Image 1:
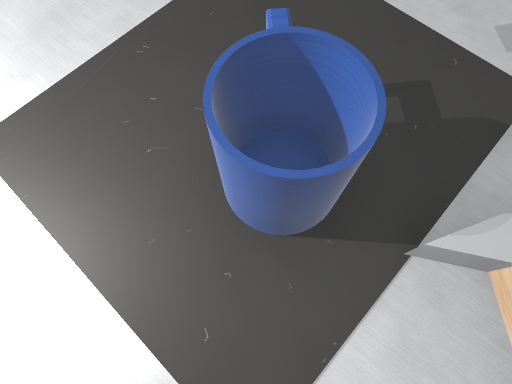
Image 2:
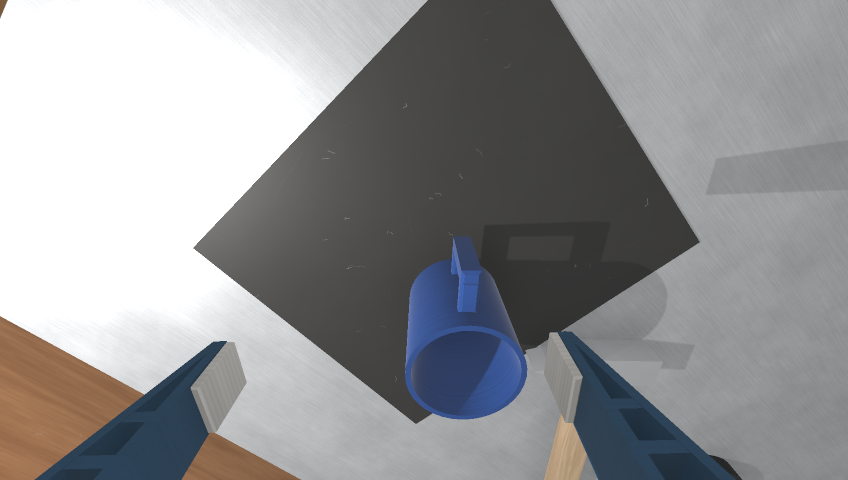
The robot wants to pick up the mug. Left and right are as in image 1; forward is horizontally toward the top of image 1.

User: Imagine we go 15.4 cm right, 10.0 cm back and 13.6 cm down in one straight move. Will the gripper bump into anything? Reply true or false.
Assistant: true
